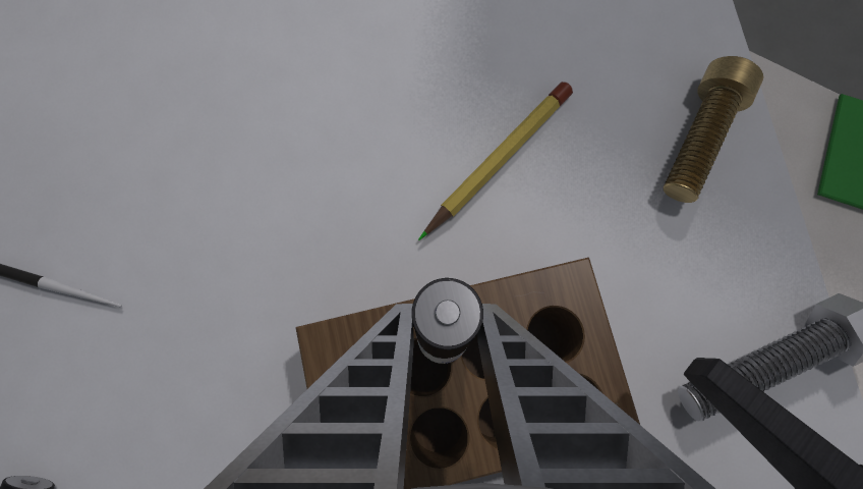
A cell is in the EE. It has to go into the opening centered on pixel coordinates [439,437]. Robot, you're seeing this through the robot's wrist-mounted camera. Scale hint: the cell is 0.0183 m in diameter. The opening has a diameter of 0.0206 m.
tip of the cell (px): [442, 337]
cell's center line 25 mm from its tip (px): [444, 330]
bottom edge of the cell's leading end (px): [443, 363]
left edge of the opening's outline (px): [410, 437]
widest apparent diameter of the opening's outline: 61 px
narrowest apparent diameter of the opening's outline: 57 px
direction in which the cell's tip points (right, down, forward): [0.00, 0.26, 0.97]
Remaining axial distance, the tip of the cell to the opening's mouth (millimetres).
Unclear when looking along the axis: roughly 0 to 21 mm. A look from the side would settle it.
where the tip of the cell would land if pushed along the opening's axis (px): [442, 338]
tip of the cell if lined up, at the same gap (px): [439, 438]
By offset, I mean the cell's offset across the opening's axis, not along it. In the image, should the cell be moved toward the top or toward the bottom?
Bottom
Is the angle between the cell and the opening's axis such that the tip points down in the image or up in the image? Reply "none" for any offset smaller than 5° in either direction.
none
